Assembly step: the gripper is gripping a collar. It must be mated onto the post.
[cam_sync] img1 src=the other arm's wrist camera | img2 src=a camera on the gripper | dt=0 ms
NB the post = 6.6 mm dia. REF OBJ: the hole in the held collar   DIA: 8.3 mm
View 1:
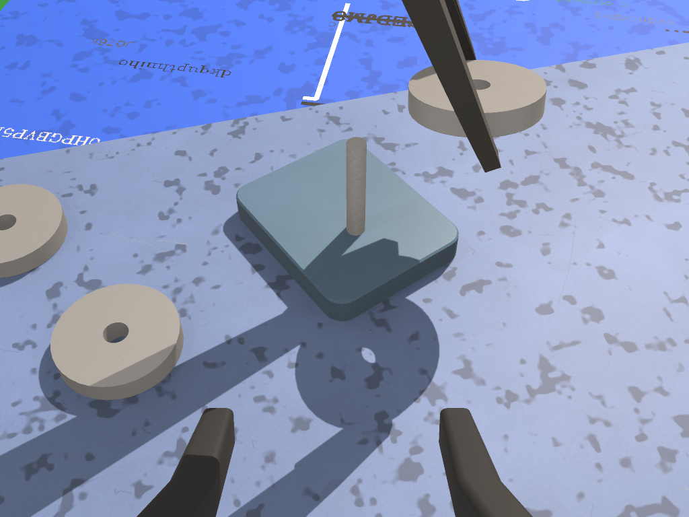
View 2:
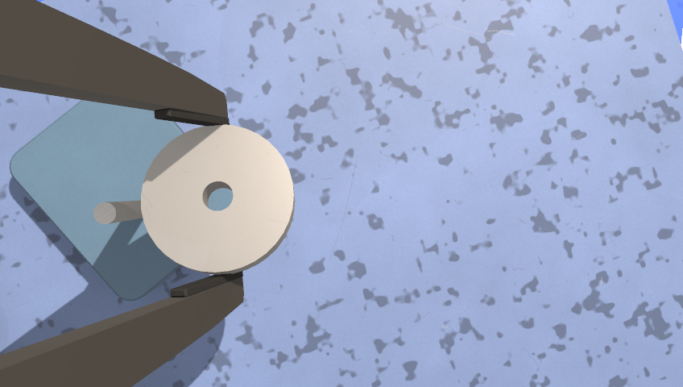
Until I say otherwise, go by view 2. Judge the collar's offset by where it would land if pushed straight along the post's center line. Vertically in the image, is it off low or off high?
High
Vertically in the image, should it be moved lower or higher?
Lower
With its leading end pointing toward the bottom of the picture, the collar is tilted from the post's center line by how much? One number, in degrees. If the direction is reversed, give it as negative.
13
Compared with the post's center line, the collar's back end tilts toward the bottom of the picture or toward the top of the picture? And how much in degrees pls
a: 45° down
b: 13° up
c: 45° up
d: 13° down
b
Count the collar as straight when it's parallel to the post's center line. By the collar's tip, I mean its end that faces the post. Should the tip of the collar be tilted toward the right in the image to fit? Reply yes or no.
no
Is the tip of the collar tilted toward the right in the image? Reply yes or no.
yes
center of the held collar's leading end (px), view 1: (475, 108)
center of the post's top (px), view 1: (356, 143)
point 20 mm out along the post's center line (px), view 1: (356, 91)
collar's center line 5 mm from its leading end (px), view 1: (476, 93)
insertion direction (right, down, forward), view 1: [0.01, 0.67, 0.75]
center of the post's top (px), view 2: (104, 213)
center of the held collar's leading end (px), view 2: (222, 202)
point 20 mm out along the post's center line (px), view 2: (80, 215)
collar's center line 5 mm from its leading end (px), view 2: (219, 198)
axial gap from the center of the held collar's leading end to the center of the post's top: 0.0129 m
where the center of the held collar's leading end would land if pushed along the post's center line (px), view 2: (227, 201)
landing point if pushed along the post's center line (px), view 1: (470, 141)
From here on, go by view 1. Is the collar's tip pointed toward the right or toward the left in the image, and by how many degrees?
Toward the right, 4°
